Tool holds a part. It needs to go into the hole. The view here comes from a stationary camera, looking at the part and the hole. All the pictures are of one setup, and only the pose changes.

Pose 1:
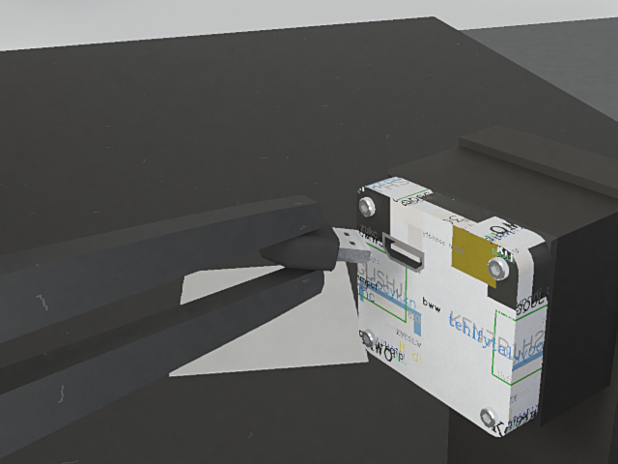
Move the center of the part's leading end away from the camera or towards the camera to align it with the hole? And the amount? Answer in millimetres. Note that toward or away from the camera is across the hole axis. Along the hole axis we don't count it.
towards, 0.8 mm
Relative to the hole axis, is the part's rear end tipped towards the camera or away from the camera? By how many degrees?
away, 13.1 degrees
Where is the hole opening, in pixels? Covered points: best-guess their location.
x=402, y=253

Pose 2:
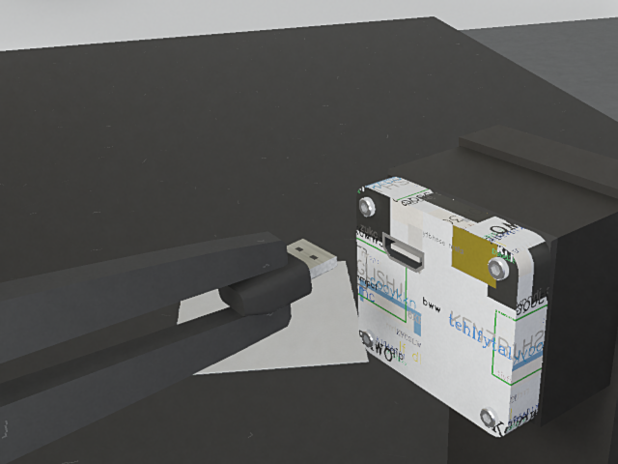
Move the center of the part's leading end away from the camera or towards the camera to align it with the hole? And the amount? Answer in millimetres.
towards, 3.3 mm
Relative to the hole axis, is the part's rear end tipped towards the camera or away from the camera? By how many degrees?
away, 2.4 degrees
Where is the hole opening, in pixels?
x=402, y=253

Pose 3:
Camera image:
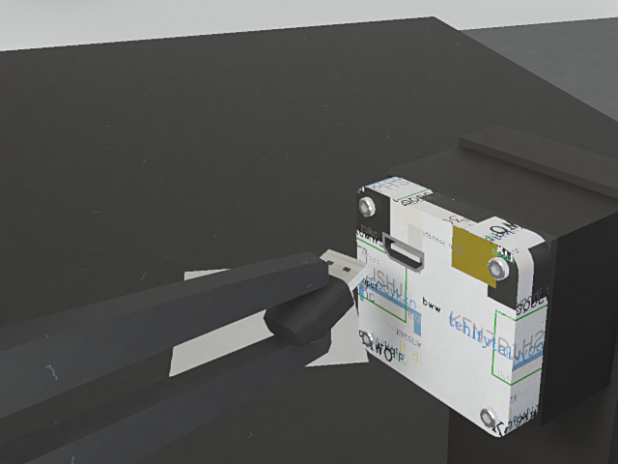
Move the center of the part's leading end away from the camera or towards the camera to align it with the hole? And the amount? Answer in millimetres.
towards, 5.0 mm
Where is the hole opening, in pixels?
x=402, y=253

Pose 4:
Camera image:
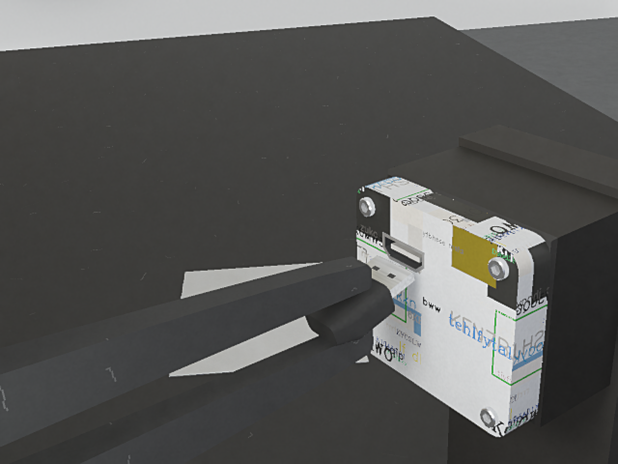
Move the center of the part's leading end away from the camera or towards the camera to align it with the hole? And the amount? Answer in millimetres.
towards, 2.6 mm
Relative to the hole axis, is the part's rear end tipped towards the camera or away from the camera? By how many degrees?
away, 8.6 degrees
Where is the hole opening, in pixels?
x=402, y=253

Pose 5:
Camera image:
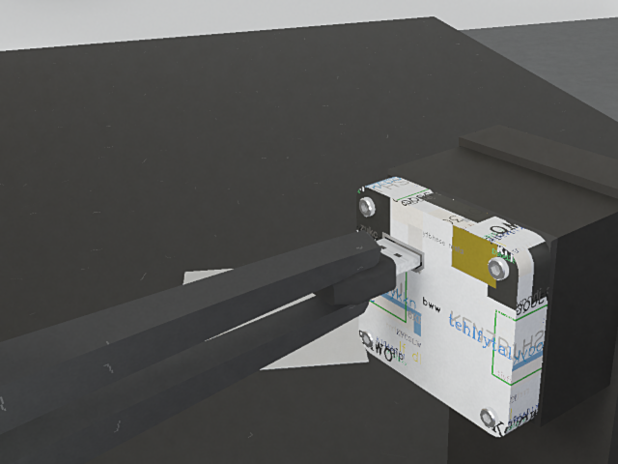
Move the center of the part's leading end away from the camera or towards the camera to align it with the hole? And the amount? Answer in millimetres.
0.0 mm
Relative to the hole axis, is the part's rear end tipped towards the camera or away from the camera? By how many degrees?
0.0 degrees
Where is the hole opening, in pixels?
x=402, y=253

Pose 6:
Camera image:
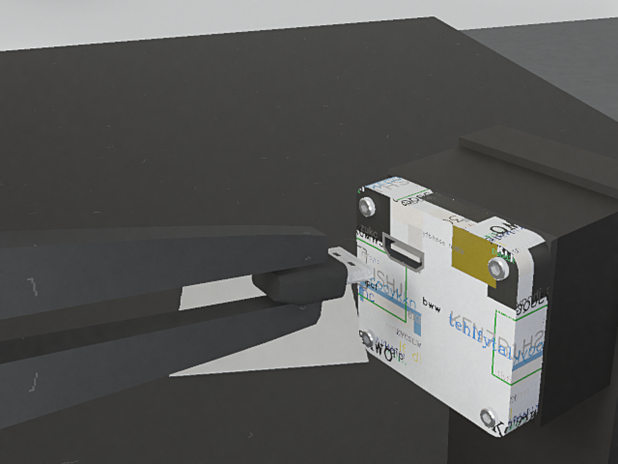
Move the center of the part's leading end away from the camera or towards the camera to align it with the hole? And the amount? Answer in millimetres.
away, 0.8 mm
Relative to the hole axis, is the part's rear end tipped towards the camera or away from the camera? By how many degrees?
towards, 5.0 degrees
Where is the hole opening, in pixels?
x=402, y=253

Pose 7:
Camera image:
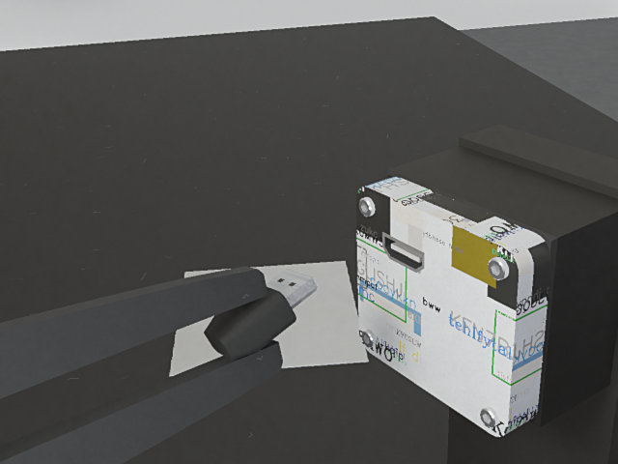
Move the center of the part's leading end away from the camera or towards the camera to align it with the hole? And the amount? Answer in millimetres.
towards, 4.0 mm
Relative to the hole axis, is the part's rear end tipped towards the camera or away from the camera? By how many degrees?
away, 10.7 degrees
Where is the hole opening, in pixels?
x=402, y=253

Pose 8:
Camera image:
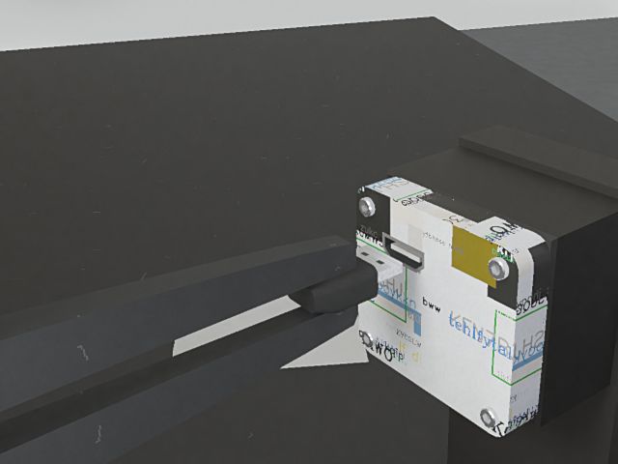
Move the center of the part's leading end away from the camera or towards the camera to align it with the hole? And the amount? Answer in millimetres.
0.0 mm
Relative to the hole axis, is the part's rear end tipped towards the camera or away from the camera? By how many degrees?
0.0 degrees
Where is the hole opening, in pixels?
x=402, y=253
